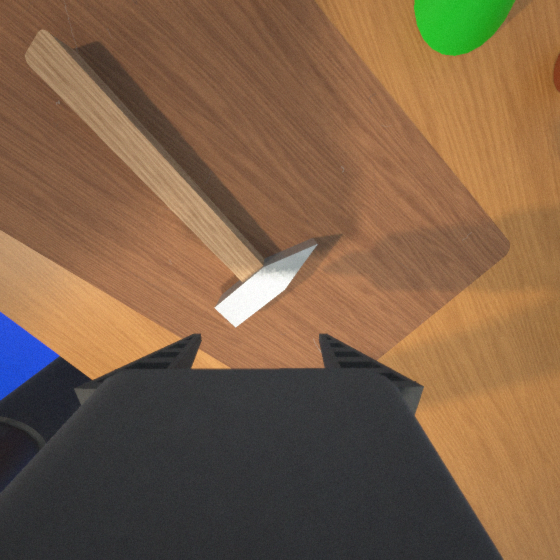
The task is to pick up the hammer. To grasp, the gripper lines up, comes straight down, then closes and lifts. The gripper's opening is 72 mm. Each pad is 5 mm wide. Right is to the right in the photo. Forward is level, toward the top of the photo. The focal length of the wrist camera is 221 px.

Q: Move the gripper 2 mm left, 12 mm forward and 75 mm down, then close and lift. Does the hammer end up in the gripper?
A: No.

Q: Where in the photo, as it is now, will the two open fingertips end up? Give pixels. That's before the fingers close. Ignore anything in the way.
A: [224, 275] and [303, 275]

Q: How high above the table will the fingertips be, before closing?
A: 17 mm

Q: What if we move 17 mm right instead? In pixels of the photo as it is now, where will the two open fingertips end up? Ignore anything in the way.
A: [229, 336] and [346, 336]

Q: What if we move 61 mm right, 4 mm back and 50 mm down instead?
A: [294, 303] and [380, 303]
